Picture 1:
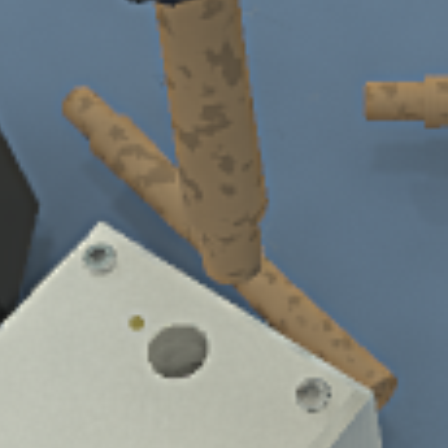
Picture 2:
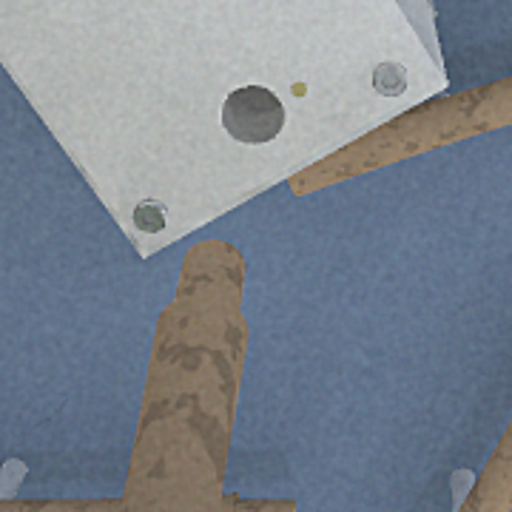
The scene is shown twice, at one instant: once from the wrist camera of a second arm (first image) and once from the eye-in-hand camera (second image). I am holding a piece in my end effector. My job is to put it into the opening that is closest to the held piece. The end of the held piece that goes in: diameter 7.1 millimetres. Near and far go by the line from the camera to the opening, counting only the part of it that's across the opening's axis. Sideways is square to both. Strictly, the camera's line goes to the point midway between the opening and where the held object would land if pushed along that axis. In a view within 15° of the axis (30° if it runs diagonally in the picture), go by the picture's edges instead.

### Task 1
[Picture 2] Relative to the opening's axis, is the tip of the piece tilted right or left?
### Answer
left

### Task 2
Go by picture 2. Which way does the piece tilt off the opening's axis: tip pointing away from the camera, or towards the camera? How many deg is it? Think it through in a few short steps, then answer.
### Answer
If it were straight, the piece would be seen about 32° from end-on
It's seen about 37° from end-on
Its tail end leans 37 - 32 = 5° away from the camera, so its tip points towards the camera
So: 5° towards

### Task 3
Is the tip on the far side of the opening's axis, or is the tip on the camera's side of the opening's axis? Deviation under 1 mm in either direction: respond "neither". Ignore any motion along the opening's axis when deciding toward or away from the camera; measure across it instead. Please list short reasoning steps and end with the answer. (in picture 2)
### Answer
Picture 2: tip at [214, 264], opening at [252, 115]
Picture 1: tip at [233, 262], opening at [177, 350]
Let g be the gap along the axis, d the offset away from picture 2's camera, and s the offset to the right in picture 2
s ≈ 0.3 mm
In picture 2 it looks 16.9 mm out along the axis: 0.4 g + 0.92 d = 16.9
In picture 1 it looks 7.1 mm out along the axis: 0.52 g - 0.26 d + 0.82 s = 7.1
Solving: g = 18.4 mm, d = 10.4 mm
So: far side
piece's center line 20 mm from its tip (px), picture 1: [217, 148]
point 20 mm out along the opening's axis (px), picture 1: [142, 268]
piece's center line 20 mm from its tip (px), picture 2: [189, 399]
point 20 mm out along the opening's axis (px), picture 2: [232, 188]
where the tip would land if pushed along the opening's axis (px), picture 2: [235, 188]
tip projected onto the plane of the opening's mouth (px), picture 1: [256, 337]

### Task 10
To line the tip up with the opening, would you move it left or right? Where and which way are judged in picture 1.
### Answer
left

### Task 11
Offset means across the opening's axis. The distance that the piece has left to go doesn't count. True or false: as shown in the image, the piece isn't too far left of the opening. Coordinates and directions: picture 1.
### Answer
True
